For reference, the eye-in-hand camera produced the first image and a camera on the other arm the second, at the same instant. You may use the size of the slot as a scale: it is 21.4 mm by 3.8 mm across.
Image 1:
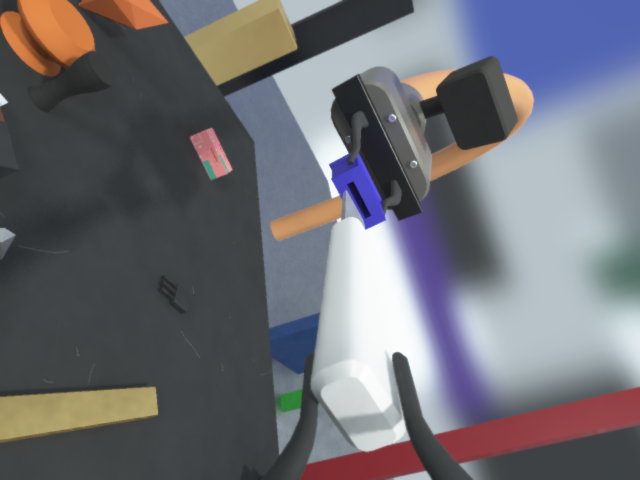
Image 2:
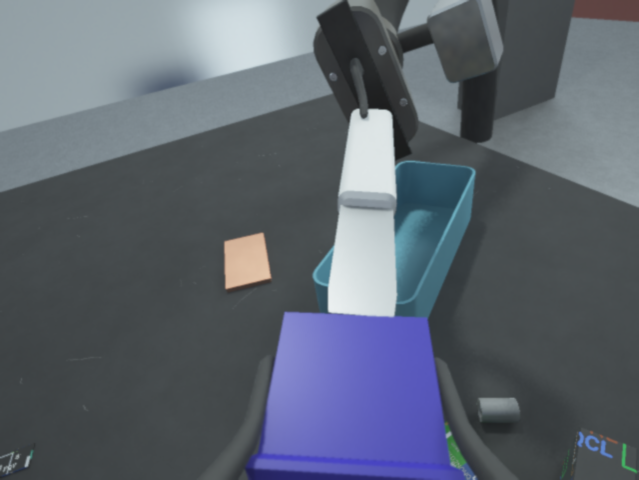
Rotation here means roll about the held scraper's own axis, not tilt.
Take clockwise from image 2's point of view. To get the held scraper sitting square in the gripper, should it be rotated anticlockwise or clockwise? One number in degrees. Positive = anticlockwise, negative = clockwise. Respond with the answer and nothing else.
+29
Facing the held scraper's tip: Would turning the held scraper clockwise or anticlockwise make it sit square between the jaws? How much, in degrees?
29° anticlockwise
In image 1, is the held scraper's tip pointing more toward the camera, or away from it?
Away
